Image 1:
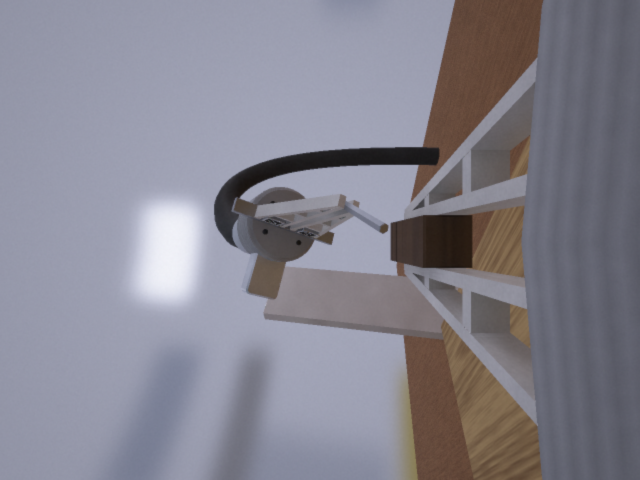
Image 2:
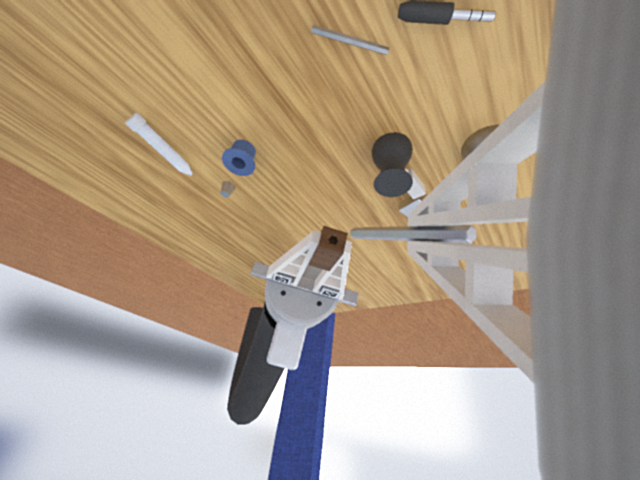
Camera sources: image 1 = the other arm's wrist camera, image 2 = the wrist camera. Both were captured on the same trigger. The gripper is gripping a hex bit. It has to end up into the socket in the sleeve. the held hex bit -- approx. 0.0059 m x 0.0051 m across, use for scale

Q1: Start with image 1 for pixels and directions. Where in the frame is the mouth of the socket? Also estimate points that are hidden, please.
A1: [407, 241]
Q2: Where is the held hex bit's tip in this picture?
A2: [384, 228]
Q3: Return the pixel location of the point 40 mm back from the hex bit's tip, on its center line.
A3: [348, 206]
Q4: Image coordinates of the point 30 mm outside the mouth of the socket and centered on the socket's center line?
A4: [387, 241]
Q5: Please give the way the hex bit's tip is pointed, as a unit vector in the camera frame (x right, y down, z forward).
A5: [0.32, 0.38, -0.87]
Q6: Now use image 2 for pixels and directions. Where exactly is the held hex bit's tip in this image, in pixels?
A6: [353, 233]
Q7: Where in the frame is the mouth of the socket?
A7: [333, 239]
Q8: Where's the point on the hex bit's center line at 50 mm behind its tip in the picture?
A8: [435, 233]
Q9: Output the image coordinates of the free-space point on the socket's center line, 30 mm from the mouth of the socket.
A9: [349, 214]
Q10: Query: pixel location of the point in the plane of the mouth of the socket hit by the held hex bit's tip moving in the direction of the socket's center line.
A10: [342, 248]
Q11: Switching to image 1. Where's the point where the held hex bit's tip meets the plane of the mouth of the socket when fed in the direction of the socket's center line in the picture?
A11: [397, 226]
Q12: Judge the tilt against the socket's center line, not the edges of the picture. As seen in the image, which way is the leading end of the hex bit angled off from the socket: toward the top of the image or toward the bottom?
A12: bottom
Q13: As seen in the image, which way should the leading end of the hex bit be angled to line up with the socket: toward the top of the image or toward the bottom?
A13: top
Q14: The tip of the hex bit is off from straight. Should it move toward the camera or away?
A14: toward
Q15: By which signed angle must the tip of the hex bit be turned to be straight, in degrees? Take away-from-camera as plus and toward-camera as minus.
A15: -18°
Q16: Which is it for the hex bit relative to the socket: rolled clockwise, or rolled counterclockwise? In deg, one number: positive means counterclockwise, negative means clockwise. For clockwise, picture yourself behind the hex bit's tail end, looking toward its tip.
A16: -2
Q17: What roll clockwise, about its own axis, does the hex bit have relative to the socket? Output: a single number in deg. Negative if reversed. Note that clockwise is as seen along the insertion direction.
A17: 2
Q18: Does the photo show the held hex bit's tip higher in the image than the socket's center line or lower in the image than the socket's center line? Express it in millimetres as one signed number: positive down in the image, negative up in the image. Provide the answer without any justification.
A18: -7
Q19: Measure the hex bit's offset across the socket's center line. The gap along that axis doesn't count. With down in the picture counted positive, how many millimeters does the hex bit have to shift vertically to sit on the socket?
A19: 7 mm
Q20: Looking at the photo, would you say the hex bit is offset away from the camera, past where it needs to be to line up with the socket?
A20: No
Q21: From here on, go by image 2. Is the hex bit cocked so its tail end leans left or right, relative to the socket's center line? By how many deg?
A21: Right, 17°
